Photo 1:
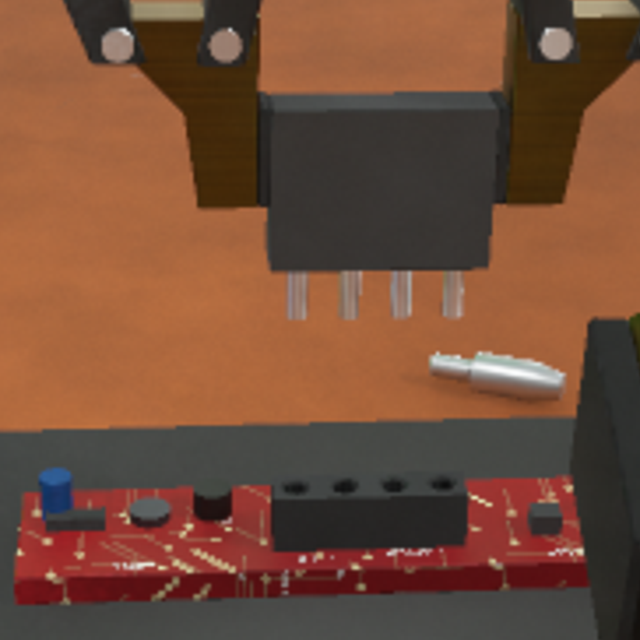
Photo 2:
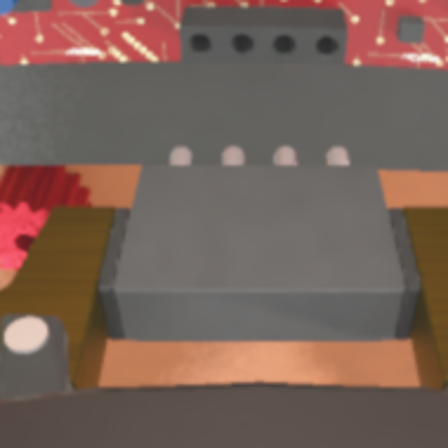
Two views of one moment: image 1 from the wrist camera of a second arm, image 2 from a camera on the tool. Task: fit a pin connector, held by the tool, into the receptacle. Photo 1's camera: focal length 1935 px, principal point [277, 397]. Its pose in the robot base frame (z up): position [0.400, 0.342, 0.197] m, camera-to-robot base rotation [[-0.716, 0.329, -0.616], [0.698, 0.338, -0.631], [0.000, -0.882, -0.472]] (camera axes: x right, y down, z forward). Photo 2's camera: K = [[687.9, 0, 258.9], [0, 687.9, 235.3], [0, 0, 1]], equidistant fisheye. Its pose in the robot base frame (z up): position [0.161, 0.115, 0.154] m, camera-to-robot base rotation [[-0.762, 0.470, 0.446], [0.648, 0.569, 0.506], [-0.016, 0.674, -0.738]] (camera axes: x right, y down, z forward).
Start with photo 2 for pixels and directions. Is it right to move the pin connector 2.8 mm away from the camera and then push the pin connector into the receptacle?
Not yet. That move goes the wrong way. Tilt the pin connector's rear end 2 degrees away from the camera, pivoting on its leading end. Shift the pin connector 2.8 mm toward the camera. Then guide it straight in.
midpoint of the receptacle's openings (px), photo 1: [369, 485]
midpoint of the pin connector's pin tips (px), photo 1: [374, 315]
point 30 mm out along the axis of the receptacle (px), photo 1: [373, 319]
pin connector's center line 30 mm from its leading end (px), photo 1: [381, 127]
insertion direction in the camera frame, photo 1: [0.00, 0.88, 0.47]
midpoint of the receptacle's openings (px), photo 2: [263, 45]
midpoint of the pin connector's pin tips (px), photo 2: [259, 155]
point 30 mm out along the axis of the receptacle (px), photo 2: [261, 132]
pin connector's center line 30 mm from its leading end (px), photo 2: [259, 293]
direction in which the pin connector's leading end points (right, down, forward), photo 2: [0.00, -0.64, 0.77]
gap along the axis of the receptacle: 32.0 mm
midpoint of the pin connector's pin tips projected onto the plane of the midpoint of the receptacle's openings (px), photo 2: [262, 58]
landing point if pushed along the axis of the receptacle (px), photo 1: [369, 494]
